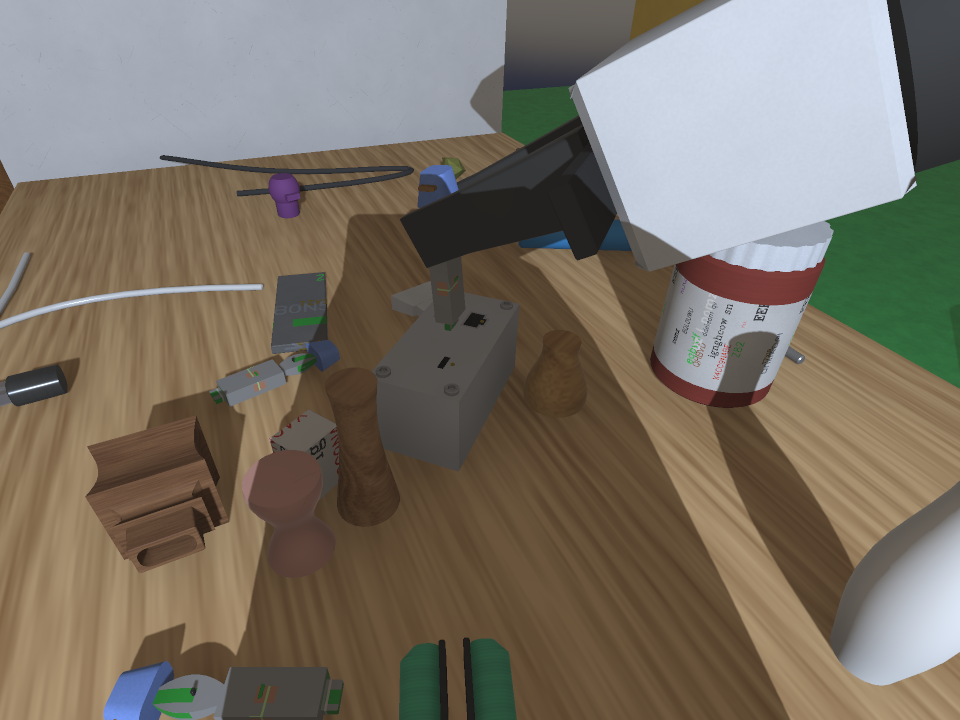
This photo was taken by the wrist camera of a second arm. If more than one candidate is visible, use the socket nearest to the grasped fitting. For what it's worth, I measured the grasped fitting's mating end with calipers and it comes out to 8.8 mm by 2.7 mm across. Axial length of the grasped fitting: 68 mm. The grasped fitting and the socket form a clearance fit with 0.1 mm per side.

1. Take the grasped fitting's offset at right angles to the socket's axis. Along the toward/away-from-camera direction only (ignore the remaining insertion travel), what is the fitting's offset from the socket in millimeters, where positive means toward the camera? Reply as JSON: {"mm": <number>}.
{"mm": -5.0}
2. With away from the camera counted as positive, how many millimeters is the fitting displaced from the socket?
5.0 mm
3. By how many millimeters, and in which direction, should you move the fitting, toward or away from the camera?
5.0 mm toward the camera
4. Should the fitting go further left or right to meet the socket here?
left
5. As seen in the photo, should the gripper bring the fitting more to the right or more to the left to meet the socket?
It should bring it more to the left.
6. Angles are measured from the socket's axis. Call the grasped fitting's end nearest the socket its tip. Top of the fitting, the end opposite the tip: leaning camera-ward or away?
Away
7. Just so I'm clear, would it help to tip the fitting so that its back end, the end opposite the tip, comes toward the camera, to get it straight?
Yes
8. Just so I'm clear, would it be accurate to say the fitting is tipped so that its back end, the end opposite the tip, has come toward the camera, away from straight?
No
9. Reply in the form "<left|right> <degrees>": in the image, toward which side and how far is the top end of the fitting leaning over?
left 4
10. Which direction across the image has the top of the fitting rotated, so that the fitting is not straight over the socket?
Left
